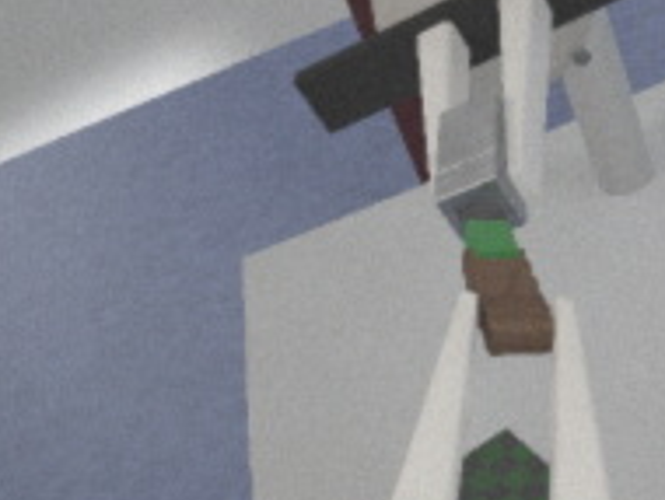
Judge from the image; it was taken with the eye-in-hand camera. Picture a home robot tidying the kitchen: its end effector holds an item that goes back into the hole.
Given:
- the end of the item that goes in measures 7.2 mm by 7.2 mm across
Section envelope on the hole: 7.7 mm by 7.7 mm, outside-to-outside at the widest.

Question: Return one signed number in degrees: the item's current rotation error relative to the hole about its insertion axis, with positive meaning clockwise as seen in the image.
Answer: 35

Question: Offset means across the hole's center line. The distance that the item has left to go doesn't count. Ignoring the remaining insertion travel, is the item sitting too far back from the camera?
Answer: No.

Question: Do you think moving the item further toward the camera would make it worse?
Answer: Yes

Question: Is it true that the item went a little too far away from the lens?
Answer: No

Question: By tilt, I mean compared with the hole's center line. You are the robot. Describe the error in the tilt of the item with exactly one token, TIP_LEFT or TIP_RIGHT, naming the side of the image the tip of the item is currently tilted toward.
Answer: TIP_LEFT

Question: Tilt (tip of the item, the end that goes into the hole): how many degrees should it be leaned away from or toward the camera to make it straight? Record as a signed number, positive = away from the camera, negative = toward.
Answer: -7°

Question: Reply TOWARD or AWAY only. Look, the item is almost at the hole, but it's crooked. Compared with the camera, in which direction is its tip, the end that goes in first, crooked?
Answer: AWAY
